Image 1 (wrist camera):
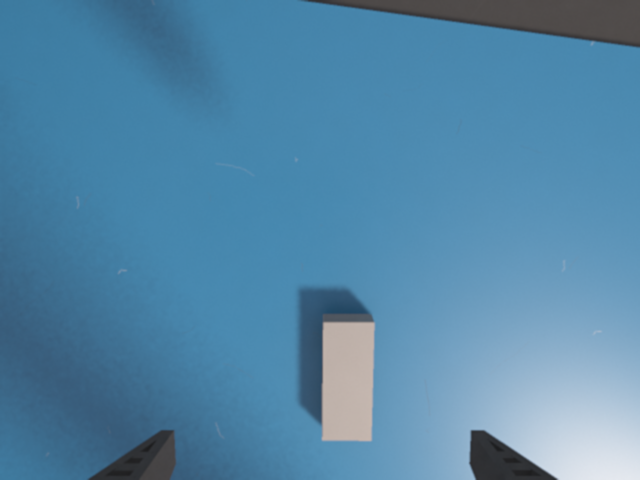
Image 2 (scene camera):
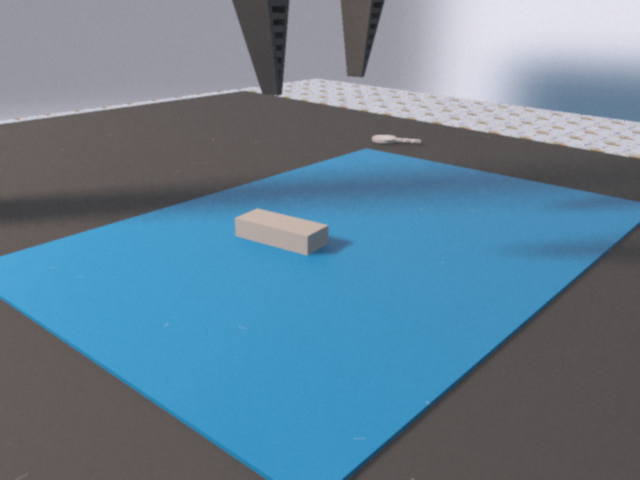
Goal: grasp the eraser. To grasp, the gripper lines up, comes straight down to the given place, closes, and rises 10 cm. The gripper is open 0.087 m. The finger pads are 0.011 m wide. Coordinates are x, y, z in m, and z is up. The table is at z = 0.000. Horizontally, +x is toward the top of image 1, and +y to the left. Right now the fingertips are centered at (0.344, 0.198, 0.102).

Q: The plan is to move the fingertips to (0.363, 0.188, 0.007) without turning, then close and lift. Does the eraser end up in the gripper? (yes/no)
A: no

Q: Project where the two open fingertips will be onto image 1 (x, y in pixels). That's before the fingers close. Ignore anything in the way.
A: (251, 296) and (435, 296)

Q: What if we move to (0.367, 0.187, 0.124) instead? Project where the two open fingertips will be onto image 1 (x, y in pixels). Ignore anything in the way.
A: (193, 409) and (547, 409)

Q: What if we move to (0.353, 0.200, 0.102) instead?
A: (168, 417) and (465, 417)
